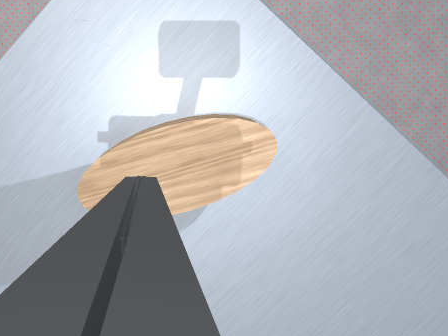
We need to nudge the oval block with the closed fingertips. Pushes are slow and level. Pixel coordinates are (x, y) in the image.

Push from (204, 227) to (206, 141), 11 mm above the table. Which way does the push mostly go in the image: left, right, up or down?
up

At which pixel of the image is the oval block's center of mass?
(176, 164)

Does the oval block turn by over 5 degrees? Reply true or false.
true
